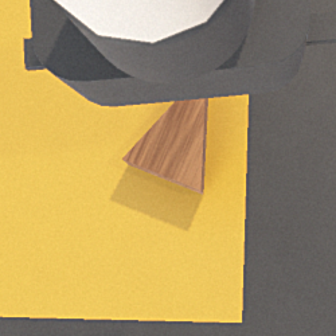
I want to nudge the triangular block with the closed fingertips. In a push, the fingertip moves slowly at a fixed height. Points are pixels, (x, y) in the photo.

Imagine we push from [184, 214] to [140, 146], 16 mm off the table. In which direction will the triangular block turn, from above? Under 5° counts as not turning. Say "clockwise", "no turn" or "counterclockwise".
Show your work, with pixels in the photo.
In the photo, it goes mostly up.
The center of mass is at [178, 141].
The push's line passes left of the center of mass.
Pushing up, left of the center of mass, turns it clockwise.
Answer: clockwise
